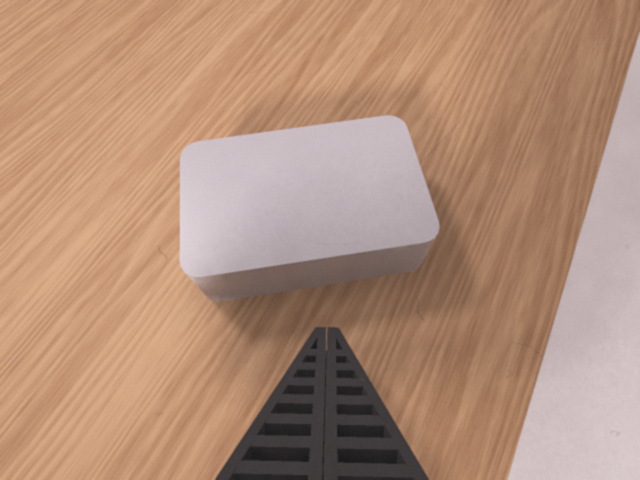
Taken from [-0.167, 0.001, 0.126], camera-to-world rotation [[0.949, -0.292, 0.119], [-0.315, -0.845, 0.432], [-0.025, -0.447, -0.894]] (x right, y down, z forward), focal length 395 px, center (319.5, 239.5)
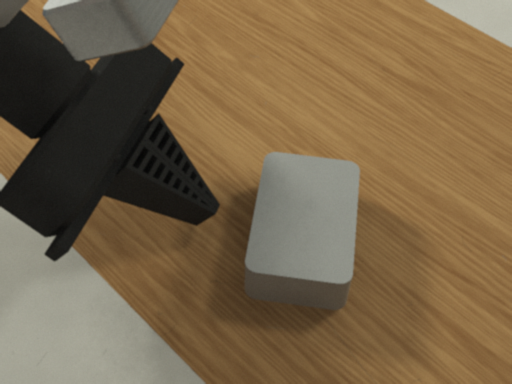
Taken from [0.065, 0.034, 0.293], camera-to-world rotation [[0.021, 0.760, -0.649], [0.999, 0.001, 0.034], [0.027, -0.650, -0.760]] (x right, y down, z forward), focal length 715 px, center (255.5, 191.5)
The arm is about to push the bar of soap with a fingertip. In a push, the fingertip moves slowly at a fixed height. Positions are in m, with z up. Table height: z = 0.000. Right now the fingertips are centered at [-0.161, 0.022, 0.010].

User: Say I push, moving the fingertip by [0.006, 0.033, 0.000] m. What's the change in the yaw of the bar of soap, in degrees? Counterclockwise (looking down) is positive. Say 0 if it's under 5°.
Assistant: 0

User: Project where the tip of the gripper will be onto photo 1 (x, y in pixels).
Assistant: [310, 246]

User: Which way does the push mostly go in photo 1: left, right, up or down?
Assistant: up

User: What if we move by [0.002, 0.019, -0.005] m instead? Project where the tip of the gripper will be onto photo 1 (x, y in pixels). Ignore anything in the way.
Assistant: [314, 294]
